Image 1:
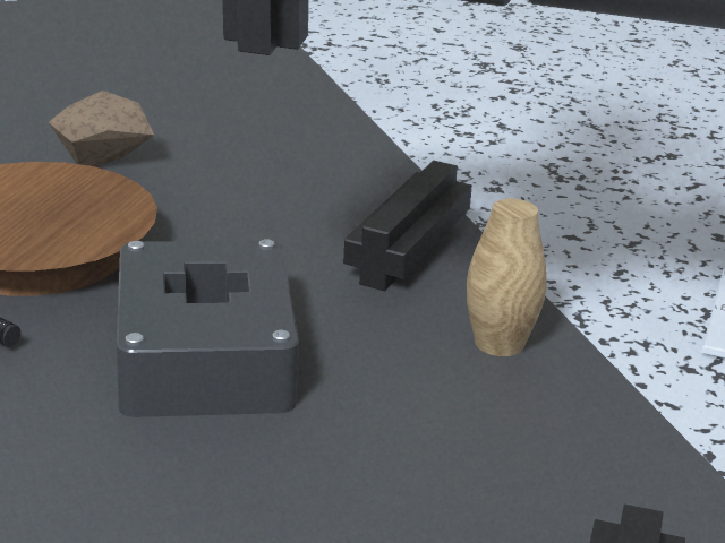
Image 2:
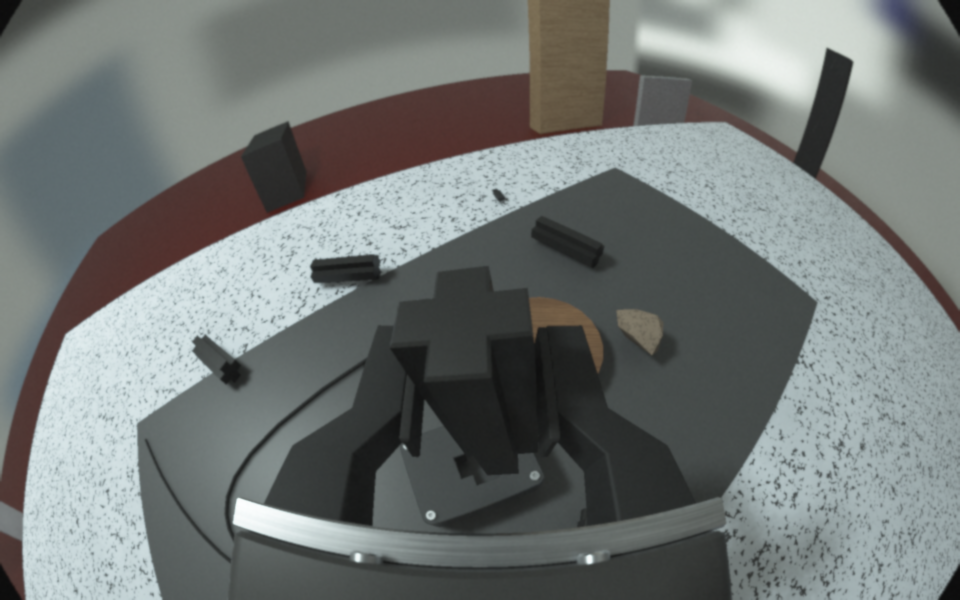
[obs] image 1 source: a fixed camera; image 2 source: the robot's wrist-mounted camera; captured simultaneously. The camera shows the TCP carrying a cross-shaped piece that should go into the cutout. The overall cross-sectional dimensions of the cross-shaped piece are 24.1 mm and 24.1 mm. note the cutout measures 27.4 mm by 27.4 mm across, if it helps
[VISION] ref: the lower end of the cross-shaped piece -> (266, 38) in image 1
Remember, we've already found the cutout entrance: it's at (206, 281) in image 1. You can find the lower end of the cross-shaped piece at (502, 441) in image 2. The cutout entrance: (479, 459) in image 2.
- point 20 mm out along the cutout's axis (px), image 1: (206, 227)
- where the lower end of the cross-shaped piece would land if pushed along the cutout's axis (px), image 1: (260, 270)
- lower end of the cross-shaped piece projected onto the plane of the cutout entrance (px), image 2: (504, 483)
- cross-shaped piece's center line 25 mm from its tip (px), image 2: (492, 414)
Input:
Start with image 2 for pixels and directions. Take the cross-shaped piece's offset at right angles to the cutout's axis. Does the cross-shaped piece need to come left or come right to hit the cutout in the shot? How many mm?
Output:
Left, 13.6 mm
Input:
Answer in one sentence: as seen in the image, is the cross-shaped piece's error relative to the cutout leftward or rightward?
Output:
Its error is rightward.
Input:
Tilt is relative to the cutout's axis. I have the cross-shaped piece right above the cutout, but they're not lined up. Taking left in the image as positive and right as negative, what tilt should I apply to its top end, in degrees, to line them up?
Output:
-5°
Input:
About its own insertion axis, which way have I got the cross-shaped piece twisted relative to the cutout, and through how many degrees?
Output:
Clockwise, through 21 degrees.
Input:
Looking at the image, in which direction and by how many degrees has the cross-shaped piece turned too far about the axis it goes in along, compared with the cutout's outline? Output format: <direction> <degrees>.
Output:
clockwise 21
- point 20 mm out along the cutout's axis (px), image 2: (477, 450)
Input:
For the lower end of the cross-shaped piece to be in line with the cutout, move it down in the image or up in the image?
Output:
up
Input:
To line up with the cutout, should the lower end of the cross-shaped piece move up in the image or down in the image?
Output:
up
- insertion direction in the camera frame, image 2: [0.07, 0.66, 0.75]
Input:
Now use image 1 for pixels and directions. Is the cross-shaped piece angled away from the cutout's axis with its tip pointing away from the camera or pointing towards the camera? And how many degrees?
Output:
5° away
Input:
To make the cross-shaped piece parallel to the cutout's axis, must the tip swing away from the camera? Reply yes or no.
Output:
no
